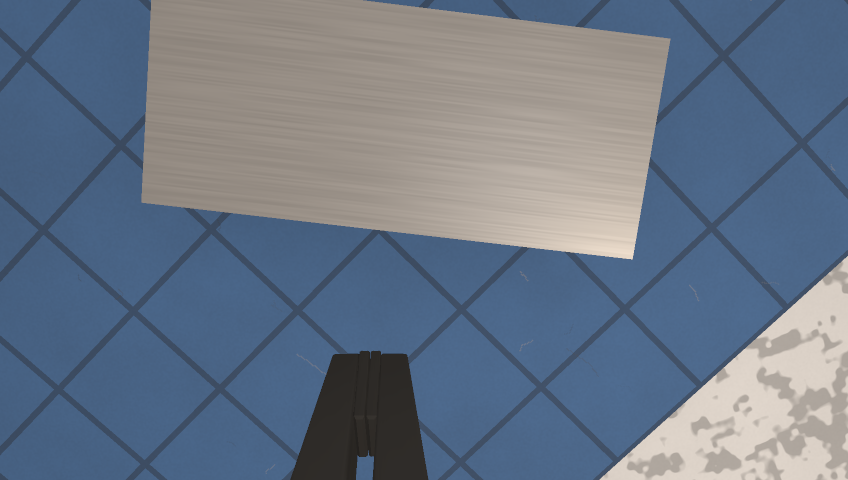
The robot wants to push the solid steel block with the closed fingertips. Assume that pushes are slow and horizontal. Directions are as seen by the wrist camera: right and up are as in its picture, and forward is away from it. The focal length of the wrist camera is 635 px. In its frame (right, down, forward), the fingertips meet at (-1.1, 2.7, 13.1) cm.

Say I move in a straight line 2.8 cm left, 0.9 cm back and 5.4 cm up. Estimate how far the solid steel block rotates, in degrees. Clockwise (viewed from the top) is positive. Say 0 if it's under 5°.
28

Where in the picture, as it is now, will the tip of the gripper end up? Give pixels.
(220, 98)

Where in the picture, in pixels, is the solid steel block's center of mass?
(404, 124)

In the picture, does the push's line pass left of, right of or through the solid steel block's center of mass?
Left of it

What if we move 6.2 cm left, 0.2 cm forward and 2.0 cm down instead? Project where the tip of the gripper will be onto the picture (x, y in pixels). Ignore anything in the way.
(76, 465)
